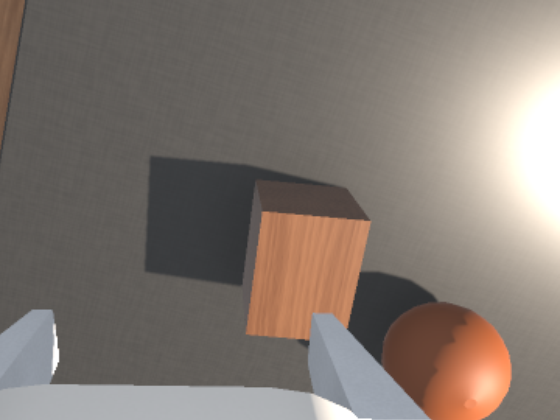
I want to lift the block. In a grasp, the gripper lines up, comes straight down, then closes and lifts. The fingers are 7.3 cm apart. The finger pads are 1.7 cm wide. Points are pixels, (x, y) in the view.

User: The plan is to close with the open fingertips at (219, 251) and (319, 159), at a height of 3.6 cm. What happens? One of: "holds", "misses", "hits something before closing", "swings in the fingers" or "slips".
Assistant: slips
